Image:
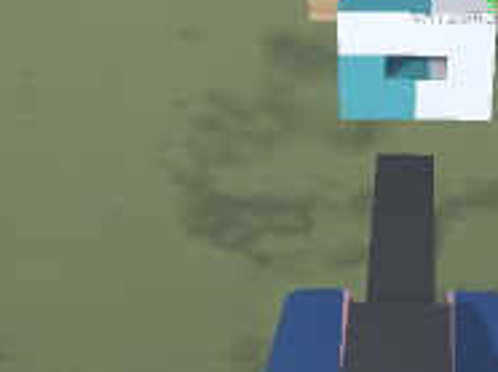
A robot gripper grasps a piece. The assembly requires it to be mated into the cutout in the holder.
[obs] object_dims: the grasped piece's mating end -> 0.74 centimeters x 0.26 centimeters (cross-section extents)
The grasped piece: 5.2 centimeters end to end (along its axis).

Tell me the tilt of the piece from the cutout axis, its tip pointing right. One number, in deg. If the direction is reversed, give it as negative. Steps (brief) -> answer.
Tip at [405, 161]
30 mm back along its center line: [400, 303]
If it were straight, that would be at [404, 309]
The difference has a component of 4.3 px left
At about 9.14 px/mm, that's 4.3 / 9.14 = 0.5 mm
Its tail end leans asin(0.5 / 30) = 1° that way, so its tip points right
Answer: 1
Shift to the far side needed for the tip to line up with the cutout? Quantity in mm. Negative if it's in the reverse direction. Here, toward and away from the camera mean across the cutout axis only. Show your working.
Tip at [405, 161], cutout at [416, 67]
Gap along the axis ≈ 12.0 mm
Pushed straight in, it lands at [405, 115]
Its miss has a component of 47.6 px to the far side
Scale that way ≈ 6.37 px/mm
Offset = 47.6 / 6.37 = 7.5 mm
Answer: -7.5
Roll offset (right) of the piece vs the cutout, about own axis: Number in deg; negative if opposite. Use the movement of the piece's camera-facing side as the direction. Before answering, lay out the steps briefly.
Across its tip, its midline runs from [377, 161] to [433, 162]
Matched to the cutout, that would run from [377, 161] to [433, 162]
So it's rolled about 0°
Answer: 0
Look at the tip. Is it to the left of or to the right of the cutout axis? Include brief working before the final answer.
Tip at [405, 161], cutout at [416, 67]
Gap along the axis ≈ 12.0 mm
Pushed straight in, it lands at [405, 115]
Its miss has a component of 10.6 px left
Scale that way ≈ 7.27 px/mm
Offset = 10.6 / 7.27 = 1.5 mm
Answer: Left
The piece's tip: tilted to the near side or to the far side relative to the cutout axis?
Far side
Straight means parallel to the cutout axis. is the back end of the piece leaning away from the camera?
no
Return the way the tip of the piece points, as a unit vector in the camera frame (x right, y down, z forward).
[0.04, -0.56, 0.83]
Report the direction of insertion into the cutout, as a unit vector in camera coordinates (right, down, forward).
[0.02, -0.58, 0.81]
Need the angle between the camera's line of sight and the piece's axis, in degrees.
31
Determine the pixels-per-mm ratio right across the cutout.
7.4
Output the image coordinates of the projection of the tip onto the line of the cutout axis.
[416, 112]
